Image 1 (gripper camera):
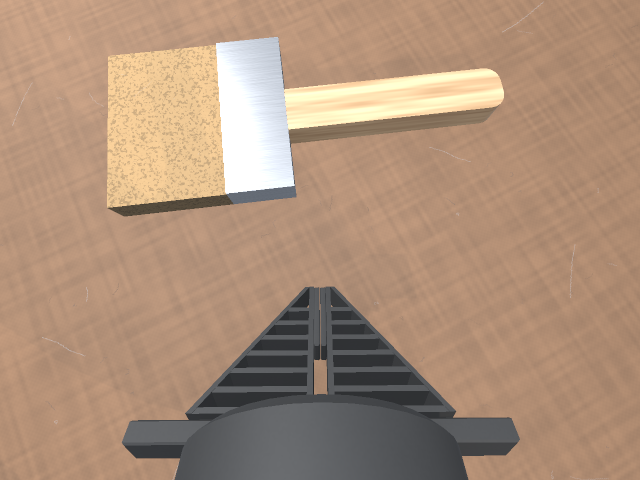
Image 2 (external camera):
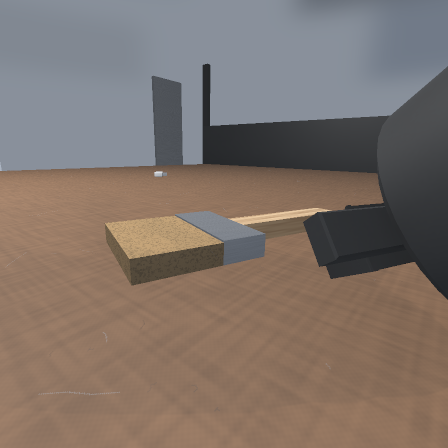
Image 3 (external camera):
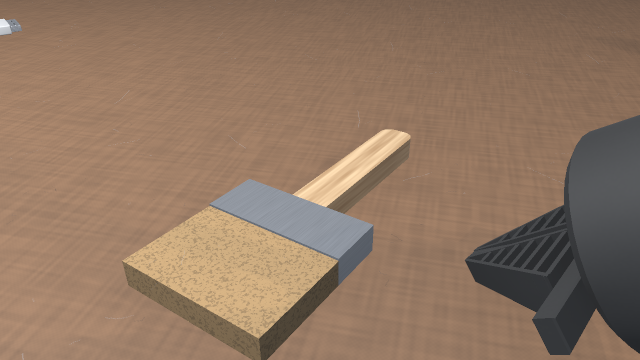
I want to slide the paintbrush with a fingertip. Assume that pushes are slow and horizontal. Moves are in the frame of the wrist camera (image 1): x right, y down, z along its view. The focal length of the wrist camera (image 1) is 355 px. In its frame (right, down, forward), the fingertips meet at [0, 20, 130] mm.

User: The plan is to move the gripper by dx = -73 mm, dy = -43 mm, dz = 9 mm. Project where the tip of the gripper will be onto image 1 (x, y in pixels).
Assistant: [134, 181]

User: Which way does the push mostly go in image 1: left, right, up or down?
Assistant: left

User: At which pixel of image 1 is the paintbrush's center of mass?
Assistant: [262, 119]

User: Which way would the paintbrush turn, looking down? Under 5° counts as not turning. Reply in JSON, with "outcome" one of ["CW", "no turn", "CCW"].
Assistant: {"outcome": "CW"}

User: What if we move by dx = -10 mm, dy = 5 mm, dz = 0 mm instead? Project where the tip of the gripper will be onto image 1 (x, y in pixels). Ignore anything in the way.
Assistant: [293, 309]
